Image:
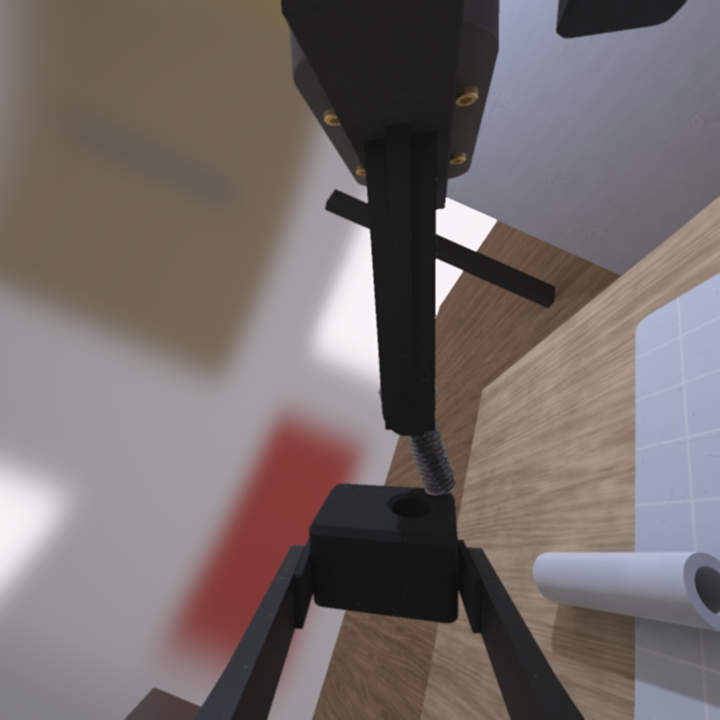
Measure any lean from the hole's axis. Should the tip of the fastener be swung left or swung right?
It should be swung left.
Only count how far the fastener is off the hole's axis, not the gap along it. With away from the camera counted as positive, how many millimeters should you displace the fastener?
-8 mm
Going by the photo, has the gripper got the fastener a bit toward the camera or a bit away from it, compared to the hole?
A bit away from the camera, 8 mm.
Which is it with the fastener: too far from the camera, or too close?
Too far from the camera, 8 mm.
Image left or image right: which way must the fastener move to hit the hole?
Image left
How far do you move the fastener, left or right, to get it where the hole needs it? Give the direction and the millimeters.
9 mm left
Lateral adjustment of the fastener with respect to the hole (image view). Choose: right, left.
Left
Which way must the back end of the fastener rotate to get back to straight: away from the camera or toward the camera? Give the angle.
Away from the camera, 5°
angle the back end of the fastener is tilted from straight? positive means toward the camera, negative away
+5°
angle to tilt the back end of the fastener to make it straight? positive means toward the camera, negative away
-5°
